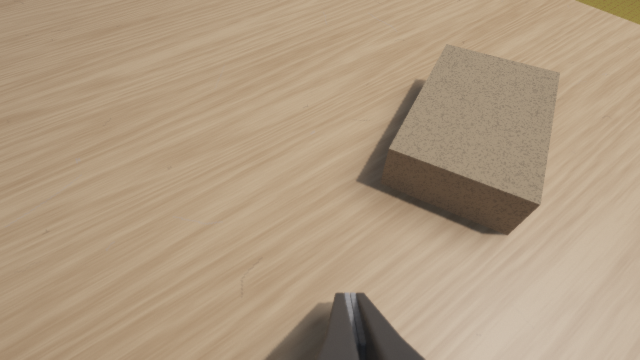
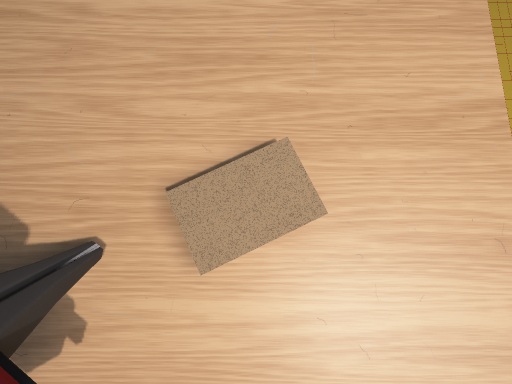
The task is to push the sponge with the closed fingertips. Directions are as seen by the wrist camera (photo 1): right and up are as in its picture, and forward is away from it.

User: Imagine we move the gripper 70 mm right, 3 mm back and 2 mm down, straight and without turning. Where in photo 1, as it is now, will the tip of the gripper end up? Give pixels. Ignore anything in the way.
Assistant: (539, 314)

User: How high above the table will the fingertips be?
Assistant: 10 mm

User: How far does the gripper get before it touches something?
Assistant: All the way
